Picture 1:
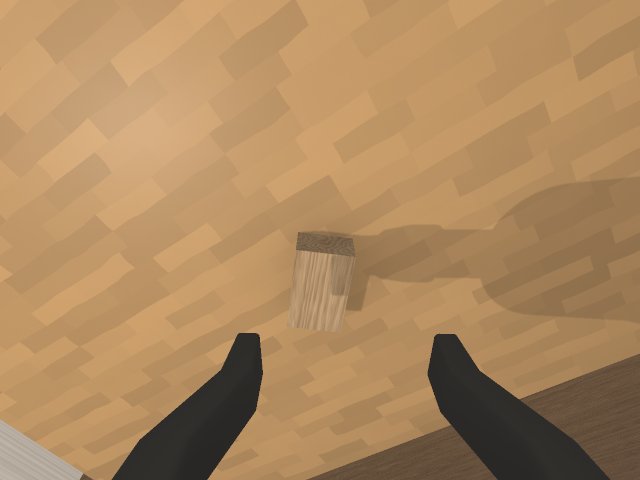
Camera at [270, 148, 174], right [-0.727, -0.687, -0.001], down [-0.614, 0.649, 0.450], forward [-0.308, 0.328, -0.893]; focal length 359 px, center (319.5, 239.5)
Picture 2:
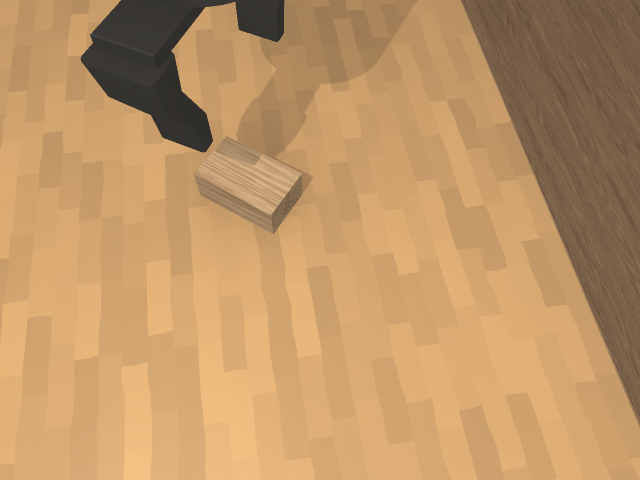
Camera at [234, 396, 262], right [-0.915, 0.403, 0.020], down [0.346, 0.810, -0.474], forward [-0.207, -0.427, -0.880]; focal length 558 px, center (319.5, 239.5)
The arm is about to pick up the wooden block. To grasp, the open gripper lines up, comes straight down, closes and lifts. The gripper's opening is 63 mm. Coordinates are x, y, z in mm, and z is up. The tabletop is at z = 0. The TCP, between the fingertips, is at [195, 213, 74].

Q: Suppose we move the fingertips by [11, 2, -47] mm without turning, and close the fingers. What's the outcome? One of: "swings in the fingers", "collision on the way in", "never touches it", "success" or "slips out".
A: never touches it

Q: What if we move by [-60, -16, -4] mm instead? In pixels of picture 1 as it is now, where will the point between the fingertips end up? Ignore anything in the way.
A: [473, 401]

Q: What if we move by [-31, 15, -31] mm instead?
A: [364, 357]

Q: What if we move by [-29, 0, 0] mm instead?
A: [396, 392]

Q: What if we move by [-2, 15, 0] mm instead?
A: [321, 379]
